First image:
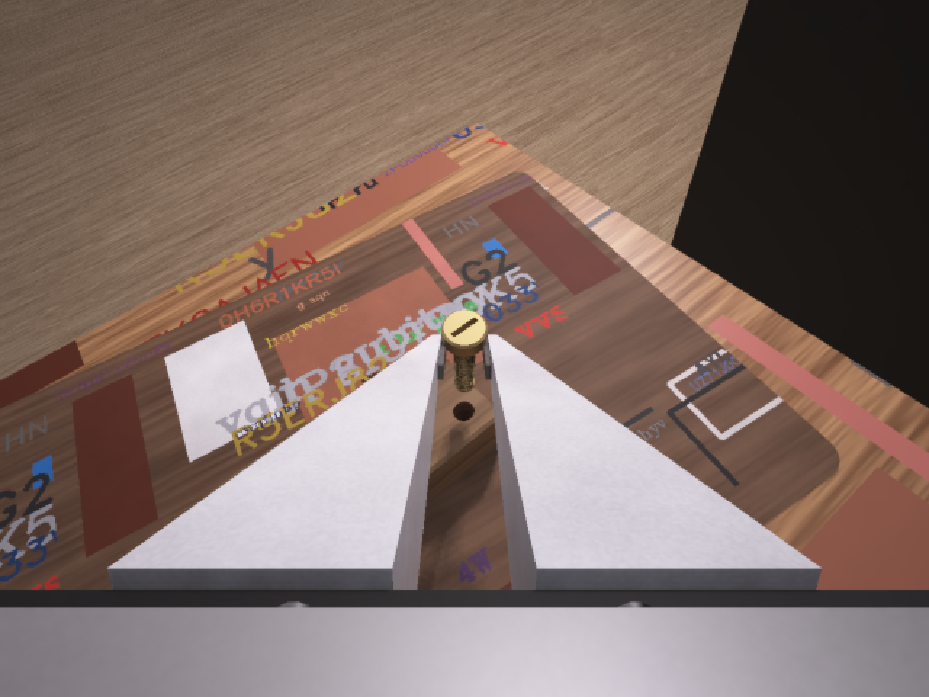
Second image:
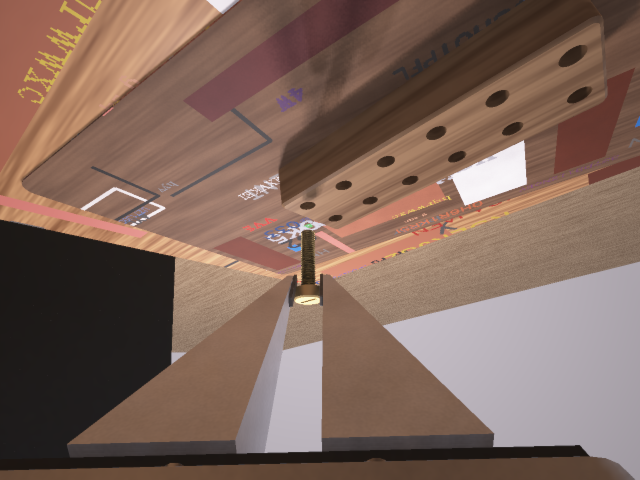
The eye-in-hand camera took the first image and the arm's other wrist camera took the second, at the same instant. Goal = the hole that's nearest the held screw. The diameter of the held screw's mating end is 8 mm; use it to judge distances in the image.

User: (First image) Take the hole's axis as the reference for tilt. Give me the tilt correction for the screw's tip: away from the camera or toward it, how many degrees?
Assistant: Toward the camera, 4°
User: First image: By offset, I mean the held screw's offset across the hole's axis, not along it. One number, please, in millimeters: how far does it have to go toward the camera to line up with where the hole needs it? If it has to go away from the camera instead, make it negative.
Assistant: +4 mm
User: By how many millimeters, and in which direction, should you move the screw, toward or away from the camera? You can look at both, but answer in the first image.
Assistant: 4 mm toward the camera
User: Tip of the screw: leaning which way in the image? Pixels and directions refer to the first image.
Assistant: Left
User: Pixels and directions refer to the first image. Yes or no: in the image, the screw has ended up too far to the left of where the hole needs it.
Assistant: No
